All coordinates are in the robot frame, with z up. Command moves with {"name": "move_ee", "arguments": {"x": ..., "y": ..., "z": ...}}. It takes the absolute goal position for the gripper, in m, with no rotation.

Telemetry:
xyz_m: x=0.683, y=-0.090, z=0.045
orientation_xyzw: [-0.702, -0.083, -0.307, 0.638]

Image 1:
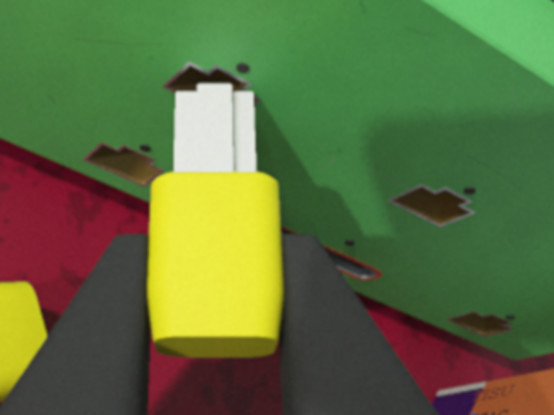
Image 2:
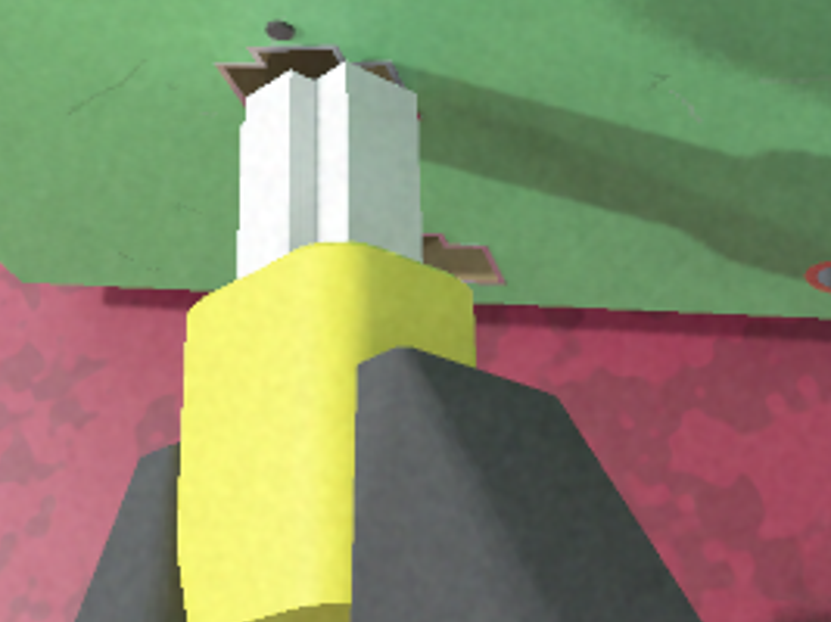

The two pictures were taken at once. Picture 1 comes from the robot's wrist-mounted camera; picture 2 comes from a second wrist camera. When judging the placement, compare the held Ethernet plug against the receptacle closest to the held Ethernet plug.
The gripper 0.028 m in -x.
{"name": "move_ee", "arguments": {"x": 0.655, "y": -0.090, "z": 0.045}}
